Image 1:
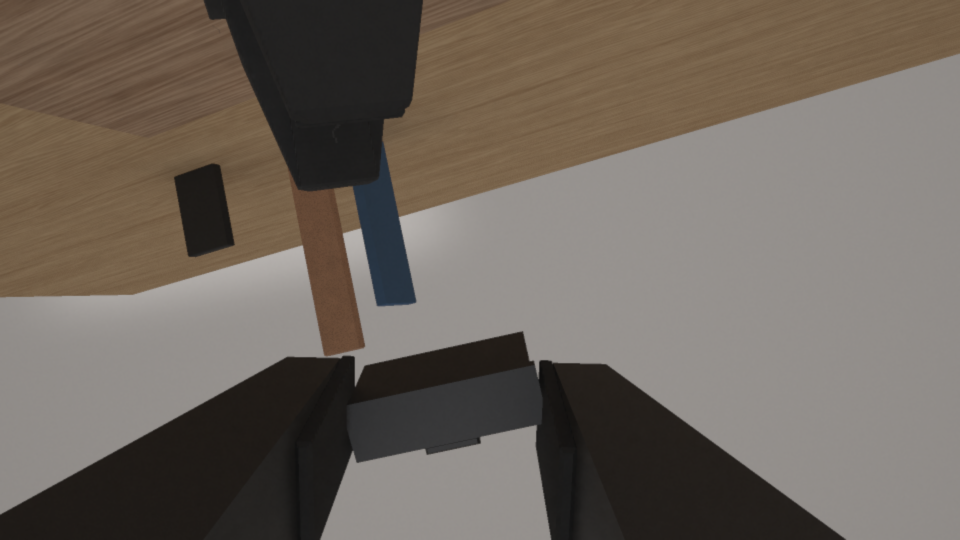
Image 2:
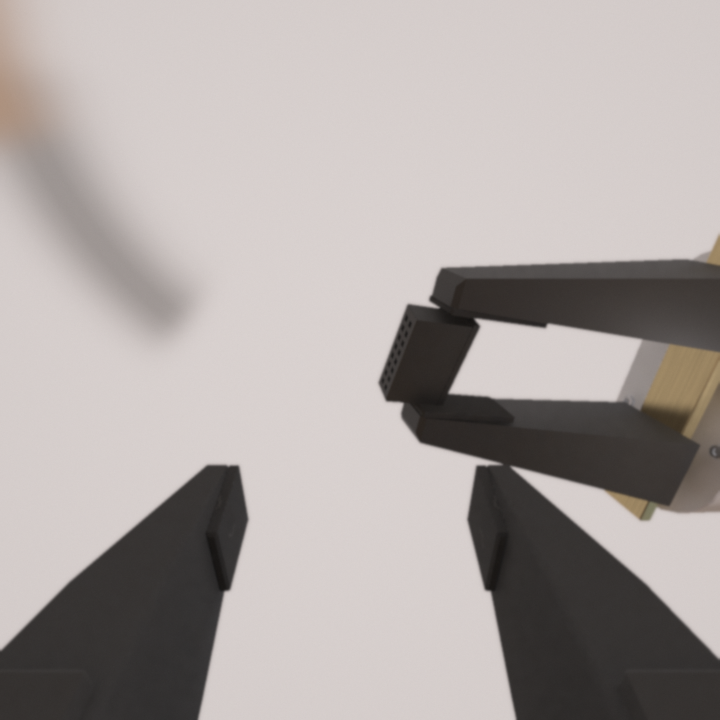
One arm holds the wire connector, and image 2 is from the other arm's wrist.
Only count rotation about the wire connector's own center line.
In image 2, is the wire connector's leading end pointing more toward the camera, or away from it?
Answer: Toward

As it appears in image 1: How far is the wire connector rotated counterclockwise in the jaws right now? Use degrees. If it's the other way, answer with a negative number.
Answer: 14

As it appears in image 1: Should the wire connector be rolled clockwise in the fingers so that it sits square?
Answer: Yes
